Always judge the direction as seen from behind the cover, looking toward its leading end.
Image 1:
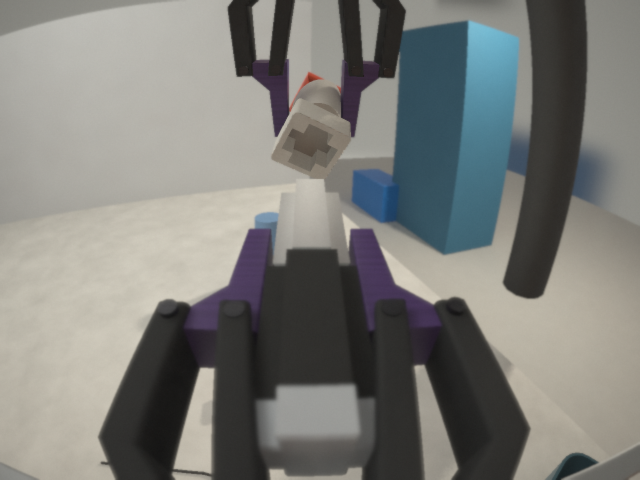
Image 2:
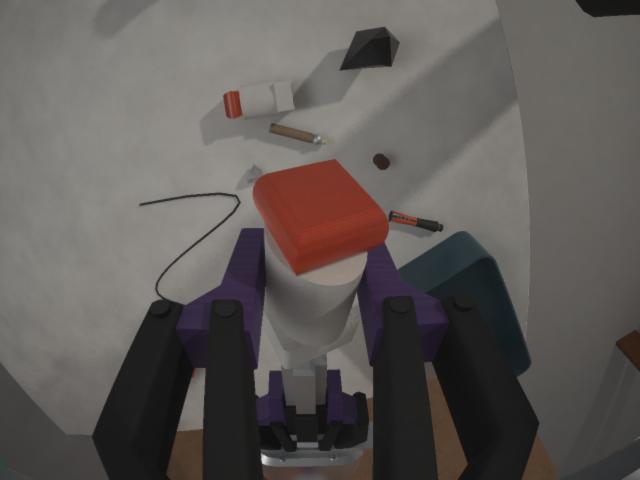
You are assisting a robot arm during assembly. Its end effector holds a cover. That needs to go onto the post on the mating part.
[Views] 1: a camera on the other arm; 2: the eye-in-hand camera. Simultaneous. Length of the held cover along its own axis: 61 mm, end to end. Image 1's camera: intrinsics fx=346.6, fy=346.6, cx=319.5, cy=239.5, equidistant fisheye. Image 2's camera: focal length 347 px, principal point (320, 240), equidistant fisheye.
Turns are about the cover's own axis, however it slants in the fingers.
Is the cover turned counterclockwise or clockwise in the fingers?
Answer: counterclockwise
